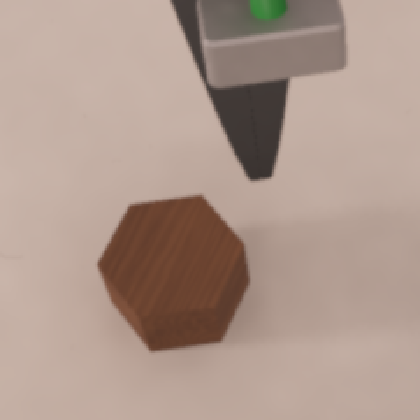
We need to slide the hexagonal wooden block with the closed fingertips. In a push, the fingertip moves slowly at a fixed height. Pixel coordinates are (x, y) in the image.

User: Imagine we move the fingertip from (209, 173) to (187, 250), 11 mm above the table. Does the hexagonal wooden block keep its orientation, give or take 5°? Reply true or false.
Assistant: true
